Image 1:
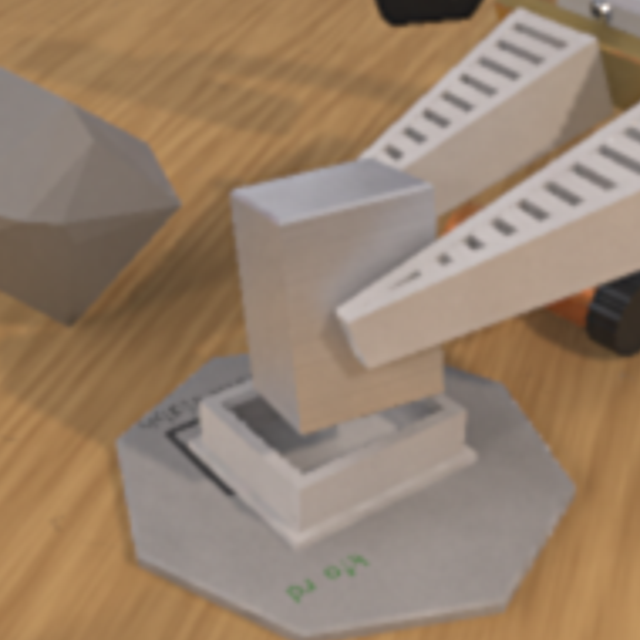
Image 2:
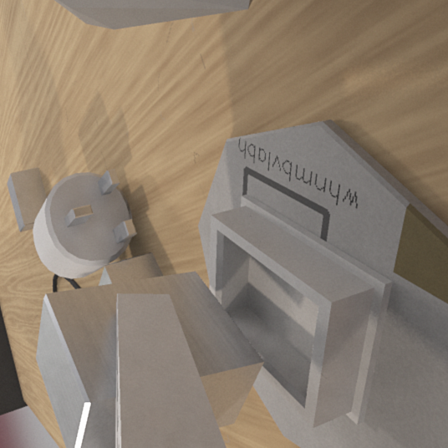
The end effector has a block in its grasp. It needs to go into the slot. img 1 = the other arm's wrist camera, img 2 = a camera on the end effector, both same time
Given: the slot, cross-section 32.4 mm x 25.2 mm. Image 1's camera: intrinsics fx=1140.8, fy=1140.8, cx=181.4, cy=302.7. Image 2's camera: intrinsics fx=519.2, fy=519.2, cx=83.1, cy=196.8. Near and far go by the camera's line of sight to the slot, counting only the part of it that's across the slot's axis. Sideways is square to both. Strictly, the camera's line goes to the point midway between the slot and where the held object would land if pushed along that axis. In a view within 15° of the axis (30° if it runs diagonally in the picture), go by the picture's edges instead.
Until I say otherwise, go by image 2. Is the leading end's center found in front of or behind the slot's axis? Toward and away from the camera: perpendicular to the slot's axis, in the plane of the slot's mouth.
behind
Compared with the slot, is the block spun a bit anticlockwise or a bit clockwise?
clockwise
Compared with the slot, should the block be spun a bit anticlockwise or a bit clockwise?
anticlockwise
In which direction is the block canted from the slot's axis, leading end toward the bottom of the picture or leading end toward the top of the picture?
down
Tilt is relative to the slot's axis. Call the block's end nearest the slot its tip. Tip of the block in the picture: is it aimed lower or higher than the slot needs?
lower
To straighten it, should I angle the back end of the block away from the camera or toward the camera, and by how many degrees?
Away from the camera, 7 degrees
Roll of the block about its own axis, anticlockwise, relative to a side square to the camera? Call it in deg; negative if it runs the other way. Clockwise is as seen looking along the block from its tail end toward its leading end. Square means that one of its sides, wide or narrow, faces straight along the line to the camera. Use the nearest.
35
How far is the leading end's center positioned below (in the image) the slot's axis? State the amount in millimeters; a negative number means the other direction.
3.6
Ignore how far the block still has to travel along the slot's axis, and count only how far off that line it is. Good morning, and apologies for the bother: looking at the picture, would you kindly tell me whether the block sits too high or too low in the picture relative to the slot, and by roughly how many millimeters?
Too low, by 3.6 mm
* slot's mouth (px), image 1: [331, 405]
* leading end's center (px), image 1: [346, 392]
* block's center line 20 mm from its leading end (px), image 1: [338, 294]
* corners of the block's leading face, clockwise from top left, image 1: [258, 390], [384, 353], [438, 394], [303, 435]
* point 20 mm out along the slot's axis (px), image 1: [332, 320]
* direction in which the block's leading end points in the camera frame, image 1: [0.13, 0.91, 0.39]
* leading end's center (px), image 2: [216, 343]
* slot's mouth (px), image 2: [257, 312]
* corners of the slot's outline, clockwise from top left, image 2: [219, 235], [313, 307], [301, 400], [217, 316]
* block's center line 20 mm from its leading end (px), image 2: [142, 359]
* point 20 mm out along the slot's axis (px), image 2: [183, 337]
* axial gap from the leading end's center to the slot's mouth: 9.2 mm
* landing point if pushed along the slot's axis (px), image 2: [248, 332]
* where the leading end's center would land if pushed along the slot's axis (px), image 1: [345, 431]
